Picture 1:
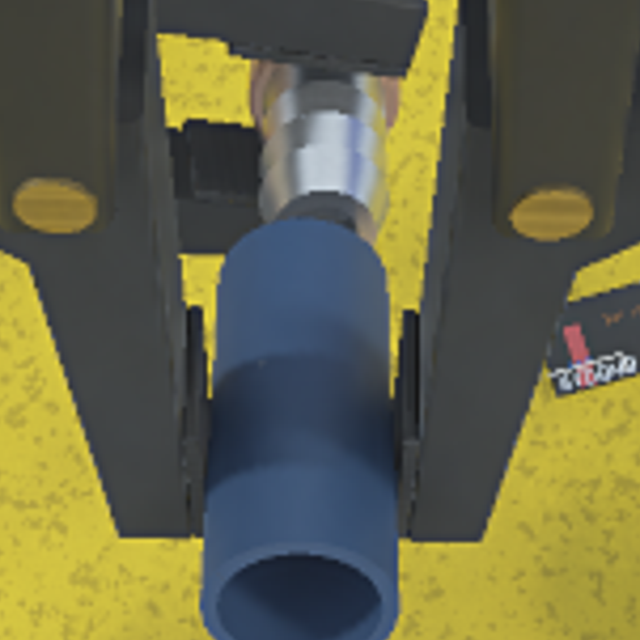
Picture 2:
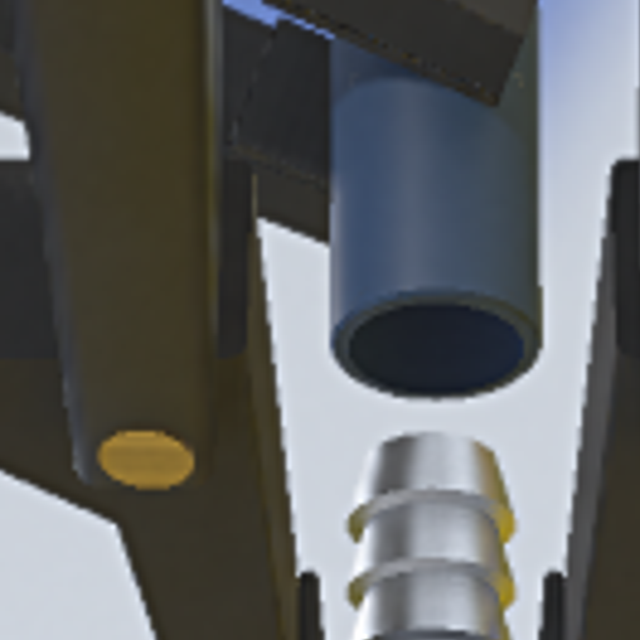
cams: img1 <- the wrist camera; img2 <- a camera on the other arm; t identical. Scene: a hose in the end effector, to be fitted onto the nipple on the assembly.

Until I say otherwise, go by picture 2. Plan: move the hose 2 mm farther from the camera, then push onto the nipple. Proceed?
Yes. It's already straight, so go ahead.
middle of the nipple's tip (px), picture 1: (324,233)
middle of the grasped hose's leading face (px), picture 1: (302,286)
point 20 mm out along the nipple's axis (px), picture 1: (324,382)
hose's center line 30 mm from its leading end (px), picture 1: (300,534)
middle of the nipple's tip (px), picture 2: (431,464)
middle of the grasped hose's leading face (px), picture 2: (436,350)
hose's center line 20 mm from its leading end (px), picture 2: (435,96)
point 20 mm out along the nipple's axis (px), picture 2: (431,208)
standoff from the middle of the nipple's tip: 8 mm
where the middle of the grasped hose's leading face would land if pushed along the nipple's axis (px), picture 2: (436,451)
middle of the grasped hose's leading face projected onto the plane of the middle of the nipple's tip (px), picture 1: (303,232)
